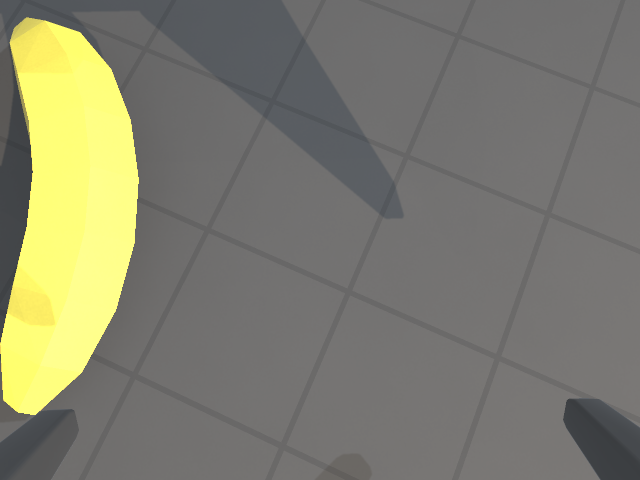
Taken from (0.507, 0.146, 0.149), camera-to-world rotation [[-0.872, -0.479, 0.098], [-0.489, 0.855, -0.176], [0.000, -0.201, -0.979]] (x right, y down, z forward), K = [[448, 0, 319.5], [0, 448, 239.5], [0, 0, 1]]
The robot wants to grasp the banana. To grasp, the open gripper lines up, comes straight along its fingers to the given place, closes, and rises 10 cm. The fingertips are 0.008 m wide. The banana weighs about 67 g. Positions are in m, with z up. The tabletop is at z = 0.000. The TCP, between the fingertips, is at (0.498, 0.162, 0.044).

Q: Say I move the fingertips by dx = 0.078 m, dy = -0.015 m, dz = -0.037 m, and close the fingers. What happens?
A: It's held firmly, and lifts cleanly.

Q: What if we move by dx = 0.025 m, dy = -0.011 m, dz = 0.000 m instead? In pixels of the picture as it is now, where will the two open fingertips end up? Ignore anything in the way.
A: (15, 318) and (482, 308)
